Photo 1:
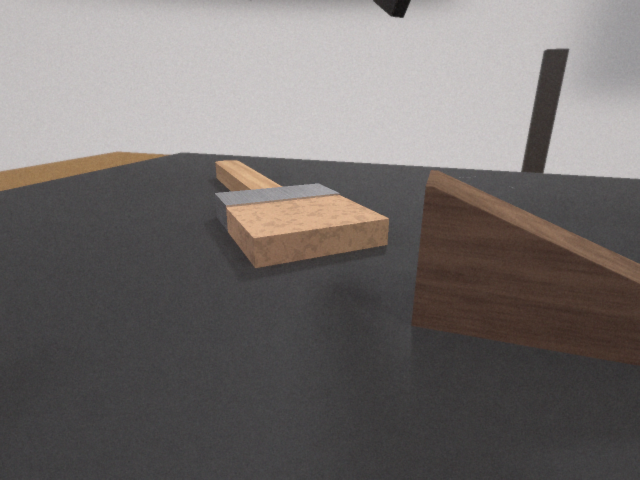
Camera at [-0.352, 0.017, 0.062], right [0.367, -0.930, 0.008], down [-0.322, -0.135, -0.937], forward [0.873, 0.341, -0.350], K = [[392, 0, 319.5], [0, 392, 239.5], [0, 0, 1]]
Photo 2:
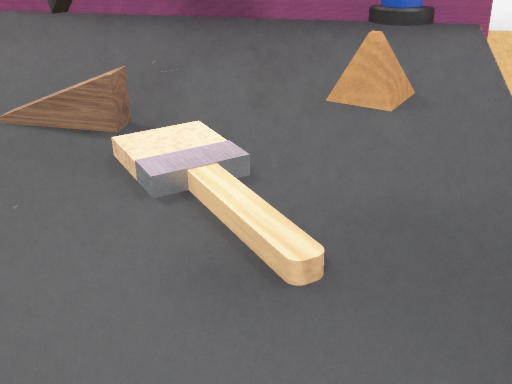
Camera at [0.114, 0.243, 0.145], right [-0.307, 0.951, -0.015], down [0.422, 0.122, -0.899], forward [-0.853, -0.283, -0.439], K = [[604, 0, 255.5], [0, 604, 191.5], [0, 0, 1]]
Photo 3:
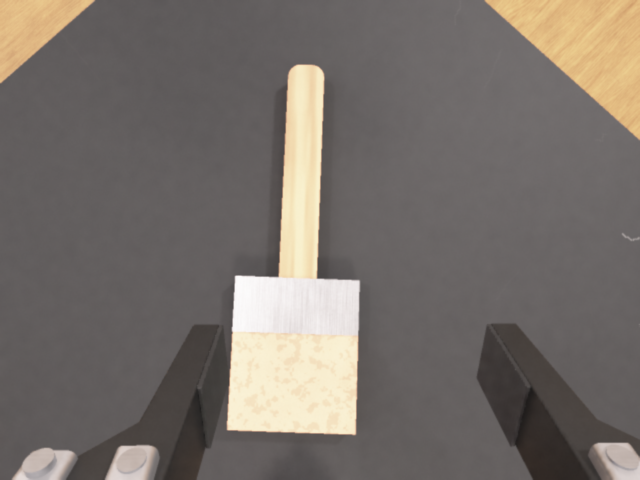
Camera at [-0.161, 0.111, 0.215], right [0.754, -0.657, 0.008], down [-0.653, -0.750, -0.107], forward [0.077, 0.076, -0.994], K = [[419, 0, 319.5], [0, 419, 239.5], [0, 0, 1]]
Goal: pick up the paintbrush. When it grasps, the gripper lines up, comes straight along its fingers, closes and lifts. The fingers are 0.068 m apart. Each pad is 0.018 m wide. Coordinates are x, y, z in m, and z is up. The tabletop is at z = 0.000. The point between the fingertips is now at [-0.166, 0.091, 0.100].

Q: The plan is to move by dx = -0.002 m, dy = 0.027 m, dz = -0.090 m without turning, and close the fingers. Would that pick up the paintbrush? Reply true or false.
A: true

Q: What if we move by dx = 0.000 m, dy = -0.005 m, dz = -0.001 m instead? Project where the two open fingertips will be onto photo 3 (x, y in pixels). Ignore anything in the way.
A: [239, 366] and [492, 365]

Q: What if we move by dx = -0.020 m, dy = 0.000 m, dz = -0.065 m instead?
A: [222, 360] and [385, 359]
